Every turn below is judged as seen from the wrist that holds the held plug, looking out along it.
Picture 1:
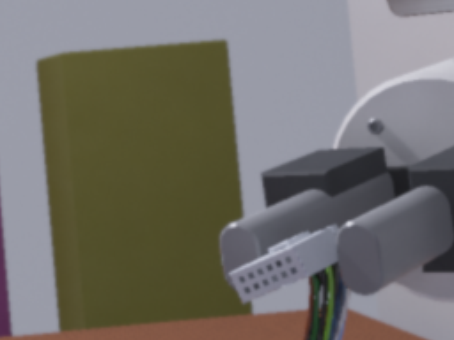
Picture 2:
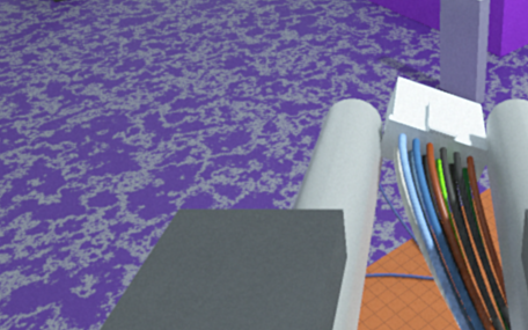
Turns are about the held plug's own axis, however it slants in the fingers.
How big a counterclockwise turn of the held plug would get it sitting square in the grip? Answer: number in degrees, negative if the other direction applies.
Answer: 20

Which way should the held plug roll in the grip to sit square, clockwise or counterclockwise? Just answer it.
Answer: Counterclockwise
